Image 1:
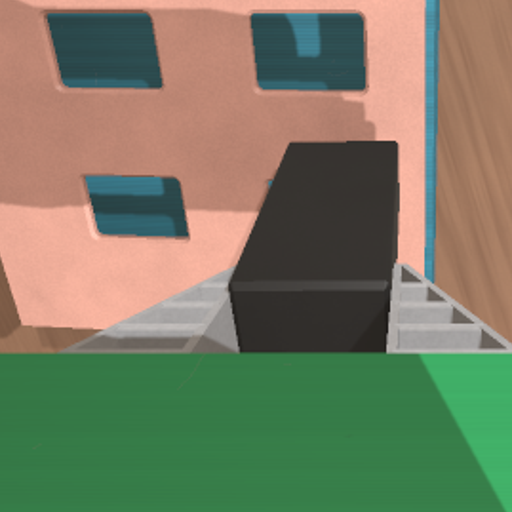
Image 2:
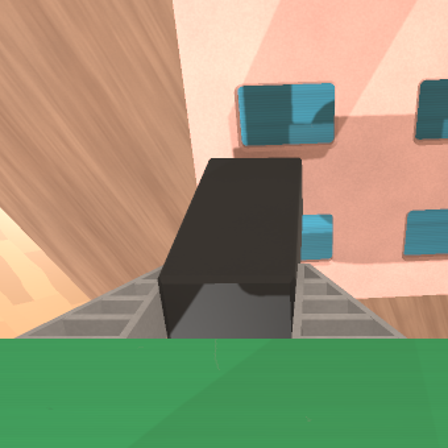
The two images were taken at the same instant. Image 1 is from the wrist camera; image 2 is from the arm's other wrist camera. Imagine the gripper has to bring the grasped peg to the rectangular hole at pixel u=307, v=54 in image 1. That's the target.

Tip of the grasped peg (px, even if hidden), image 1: (345, 172)
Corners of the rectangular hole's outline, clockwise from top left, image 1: (246, 13), (362, 13), (365, 93), (255, 92)
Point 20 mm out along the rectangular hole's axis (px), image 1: (288, 73)
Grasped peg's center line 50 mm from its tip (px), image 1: (322, 281)
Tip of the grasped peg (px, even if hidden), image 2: (257, 184)
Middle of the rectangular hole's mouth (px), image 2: (291, 241)
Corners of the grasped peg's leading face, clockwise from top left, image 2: (212, 160), (298, 159), (299, 208), (217, 208)
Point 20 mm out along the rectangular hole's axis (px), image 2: (293, 275)
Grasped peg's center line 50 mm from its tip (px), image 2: (237, 276)
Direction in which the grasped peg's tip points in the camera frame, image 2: [0.02, -0.47, 0.88]
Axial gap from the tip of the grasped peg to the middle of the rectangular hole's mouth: 10.3 mm
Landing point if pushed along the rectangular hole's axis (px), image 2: (257, 169)
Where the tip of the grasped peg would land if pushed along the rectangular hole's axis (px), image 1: (351, 158)
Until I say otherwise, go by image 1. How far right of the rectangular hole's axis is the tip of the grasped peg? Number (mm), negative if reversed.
10.9
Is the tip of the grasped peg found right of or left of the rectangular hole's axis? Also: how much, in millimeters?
Right, 10.9 mm
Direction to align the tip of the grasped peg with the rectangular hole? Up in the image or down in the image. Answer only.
Up
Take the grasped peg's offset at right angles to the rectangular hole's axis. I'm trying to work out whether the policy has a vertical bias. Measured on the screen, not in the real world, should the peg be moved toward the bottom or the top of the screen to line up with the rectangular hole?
Top
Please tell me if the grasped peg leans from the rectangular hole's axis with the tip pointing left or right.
Left
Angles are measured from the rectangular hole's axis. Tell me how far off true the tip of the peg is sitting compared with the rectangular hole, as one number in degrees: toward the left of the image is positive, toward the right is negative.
4°
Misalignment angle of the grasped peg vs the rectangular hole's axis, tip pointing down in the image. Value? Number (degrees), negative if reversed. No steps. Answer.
-3
